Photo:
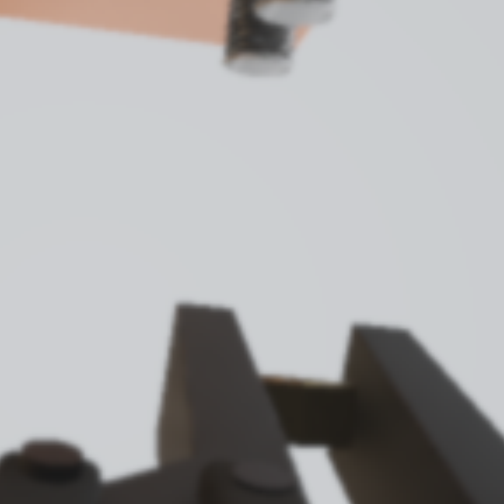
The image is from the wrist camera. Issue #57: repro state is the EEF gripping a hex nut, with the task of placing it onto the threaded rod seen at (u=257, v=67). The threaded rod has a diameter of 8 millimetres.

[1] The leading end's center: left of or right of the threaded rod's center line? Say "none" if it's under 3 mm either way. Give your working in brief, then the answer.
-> Leading end at (290, 377), threaded rod at (257, 67)
Gap along the axis ≈ 33.3 mm
Pushed straight on, it lands at (321, 74)
Its miss has a component of 64.4 px right
Scale that way ≈ 9.25 px/mm
Offset = 64.4 / 9.25 = 7.0 mm
So: right

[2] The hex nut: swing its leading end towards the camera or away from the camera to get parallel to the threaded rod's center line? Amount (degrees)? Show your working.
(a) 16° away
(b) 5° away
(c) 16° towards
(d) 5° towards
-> If it were straight, the hex nut would be seen about 86° from end-on
It's seen about 91° from end-on
Its rear end leans 91 - 86 = 5° away from the camera, so its leading end points towards the camera
So: b
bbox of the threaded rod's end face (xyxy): [222, 57, 292, 78]
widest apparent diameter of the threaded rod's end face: 70 px
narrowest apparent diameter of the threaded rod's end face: 20 px
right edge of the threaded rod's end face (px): (292, 70)
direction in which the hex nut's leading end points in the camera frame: [0.10, -0.99, -0.02]
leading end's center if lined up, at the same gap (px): (225, 370)
